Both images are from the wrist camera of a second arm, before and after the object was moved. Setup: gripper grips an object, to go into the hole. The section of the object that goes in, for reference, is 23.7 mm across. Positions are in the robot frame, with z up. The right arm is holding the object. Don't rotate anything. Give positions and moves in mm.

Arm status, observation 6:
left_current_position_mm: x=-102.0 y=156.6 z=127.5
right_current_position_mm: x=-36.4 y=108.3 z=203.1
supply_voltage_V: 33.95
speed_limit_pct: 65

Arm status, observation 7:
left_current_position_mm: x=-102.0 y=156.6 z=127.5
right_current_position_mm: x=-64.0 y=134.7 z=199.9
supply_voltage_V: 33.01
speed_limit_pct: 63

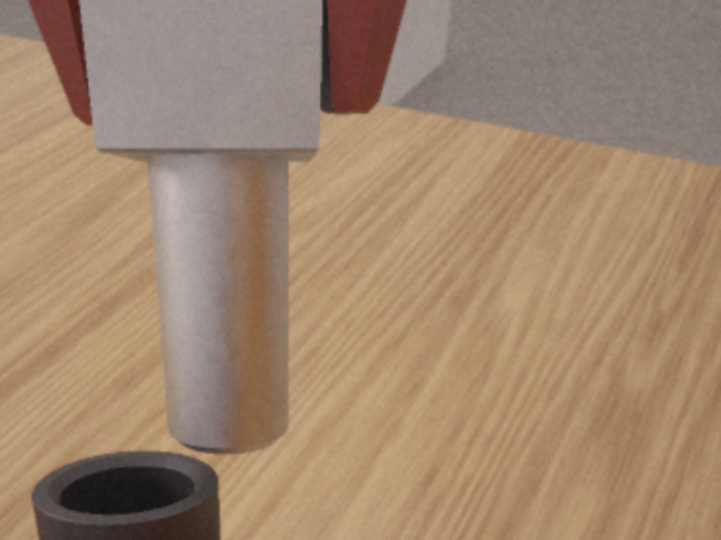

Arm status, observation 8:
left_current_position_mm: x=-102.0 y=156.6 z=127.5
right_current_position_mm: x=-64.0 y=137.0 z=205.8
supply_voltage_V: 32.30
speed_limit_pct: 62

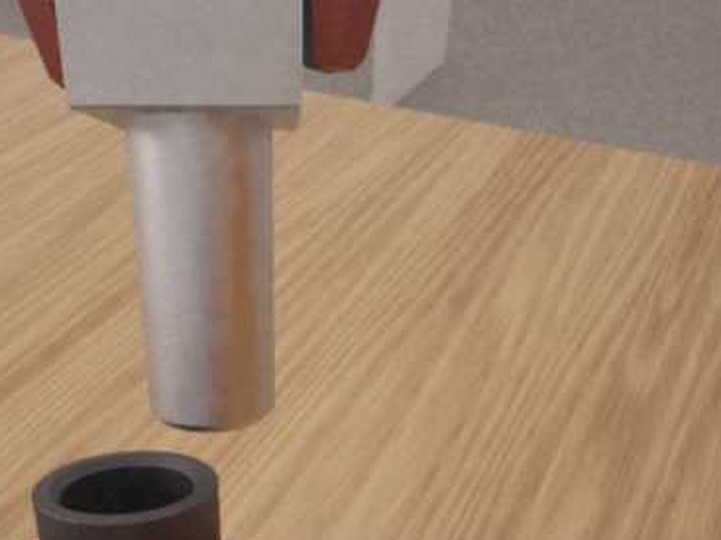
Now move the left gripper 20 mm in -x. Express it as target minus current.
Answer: x=-20.0 y=0.0 z=0.0
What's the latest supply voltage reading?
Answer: 32.30 V
